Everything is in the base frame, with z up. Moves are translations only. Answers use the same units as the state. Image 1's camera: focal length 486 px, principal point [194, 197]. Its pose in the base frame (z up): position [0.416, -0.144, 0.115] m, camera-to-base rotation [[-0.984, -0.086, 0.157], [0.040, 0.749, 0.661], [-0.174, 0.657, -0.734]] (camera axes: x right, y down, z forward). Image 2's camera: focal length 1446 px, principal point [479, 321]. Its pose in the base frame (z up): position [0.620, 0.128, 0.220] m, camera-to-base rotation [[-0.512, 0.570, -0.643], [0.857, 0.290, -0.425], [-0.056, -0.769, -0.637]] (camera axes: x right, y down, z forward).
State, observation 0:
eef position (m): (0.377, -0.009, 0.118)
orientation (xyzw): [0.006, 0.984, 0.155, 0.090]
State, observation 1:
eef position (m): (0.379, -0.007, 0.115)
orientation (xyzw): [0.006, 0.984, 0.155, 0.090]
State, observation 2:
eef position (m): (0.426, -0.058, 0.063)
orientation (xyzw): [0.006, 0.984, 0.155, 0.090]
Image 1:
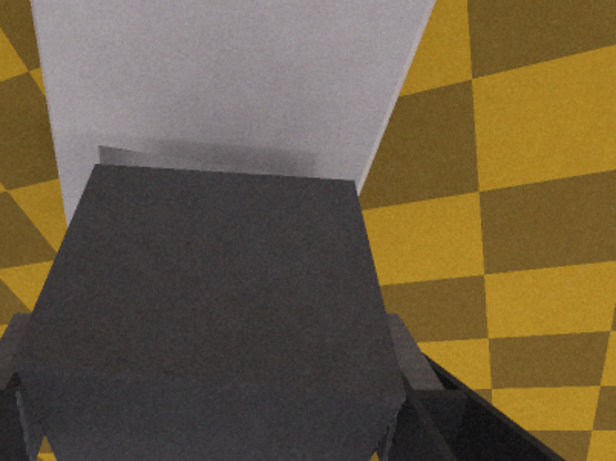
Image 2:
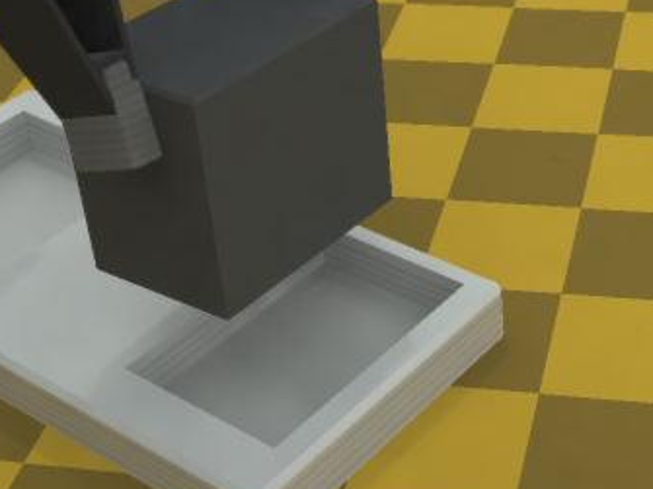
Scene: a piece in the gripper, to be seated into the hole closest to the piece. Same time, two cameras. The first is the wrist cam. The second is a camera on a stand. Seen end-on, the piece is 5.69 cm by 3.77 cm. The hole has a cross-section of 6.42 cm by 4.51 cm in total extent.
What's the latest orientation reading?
[0.006, 0.984, 0.155, 0.090]
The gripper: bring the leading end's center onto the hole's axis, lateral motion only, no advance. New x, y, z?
(0.431, -0.043, 0.063)
